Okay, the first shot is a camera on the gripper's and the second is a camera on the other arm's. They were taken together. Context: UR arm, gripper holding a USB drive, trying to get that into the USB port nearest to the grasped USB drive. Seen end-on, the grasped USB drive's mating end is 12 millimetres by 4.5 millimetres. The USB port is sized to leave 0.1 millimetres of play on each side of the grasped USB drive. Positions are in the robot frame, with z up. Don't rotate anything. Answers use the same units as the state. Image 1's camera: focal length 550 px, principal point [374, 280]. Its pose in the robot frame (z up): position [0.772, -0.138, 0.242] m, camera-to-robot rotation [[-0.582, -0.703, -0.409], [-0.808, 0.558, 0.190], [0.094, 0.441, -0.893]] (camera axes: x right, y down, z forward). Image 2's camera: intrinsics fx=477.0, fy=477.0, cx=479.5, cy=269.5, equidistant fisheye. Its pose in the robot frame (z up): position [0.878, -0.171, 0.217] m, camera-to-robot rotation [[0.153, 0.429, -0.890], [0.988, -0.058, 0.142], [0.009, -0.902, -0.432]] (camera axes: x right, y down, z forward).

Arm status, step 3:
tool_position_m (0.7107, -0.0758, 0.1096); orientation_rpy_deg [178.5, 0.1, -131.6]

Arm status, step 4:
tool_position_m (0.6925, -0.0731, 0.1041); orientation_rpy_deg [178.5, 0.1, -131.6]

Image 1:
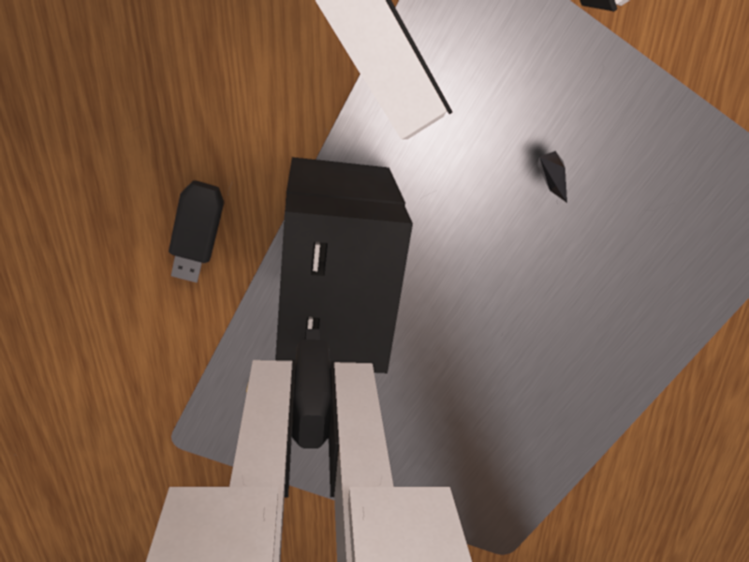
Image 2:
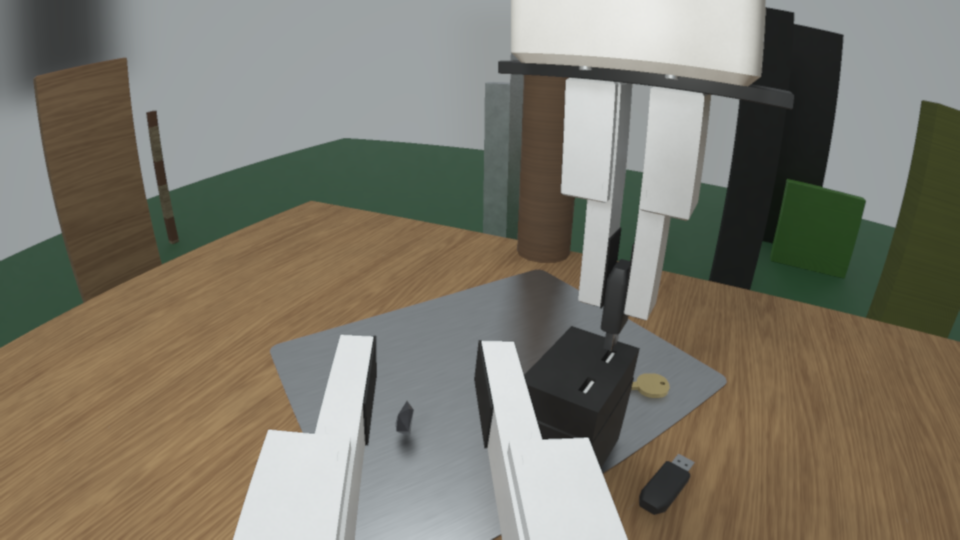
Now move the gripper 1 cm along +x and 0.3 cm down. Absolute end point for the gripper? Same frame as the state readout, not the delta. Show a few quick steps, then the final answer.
Now at (0.6925, -0.0731, 0.1041)
Move by (0.0100, 0.0000, -0.0030)
x: 0.6925 + 0.0100 = 0.7025
y: -0.0731 + 0.0000 = -0.0731
z: 0.1041 - 0.0030 = 0.1011
=> (0.7025, -0.0731, 0.1011)
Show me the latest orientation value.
[178.5, 0.1, -131.6]
